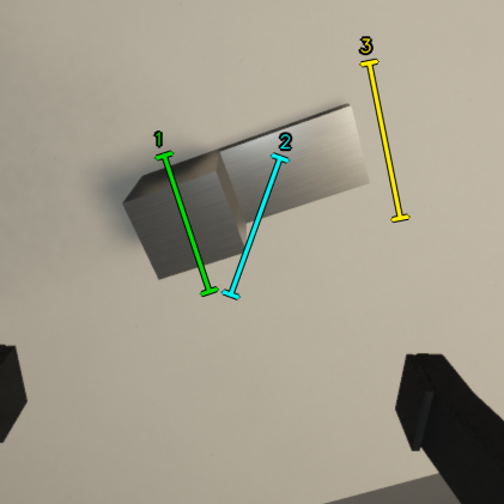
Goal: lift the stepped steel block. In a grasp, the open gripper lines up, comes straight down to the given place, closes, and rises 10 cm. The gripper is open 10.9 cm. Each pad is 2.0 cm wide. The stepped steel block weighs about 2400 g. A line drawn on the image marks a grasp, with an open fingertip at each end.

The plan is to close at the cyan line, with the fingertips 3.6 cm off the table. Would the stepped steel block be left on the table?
Yes
